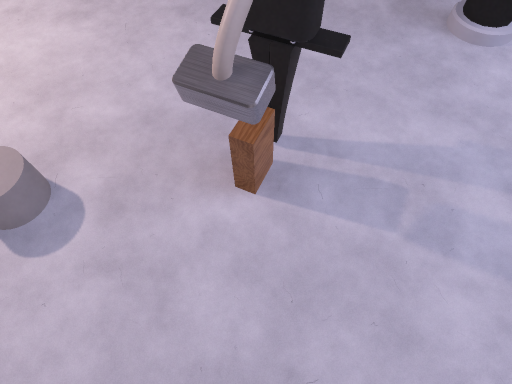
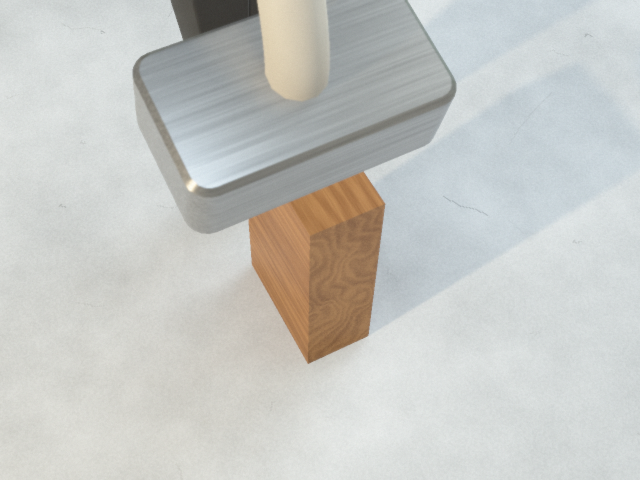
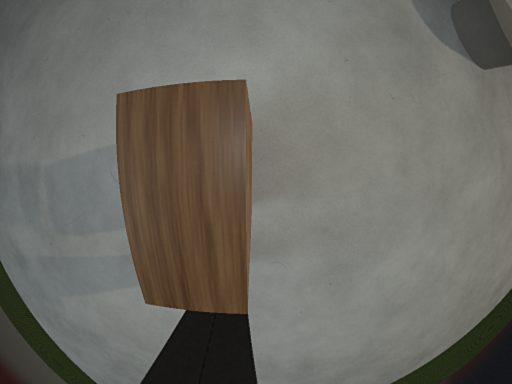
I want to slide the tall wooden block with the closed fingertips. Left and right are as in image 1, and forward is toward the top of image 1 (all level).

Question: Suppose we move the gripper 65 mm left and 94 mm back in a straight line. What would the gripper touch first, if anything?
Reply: The tall wooden block
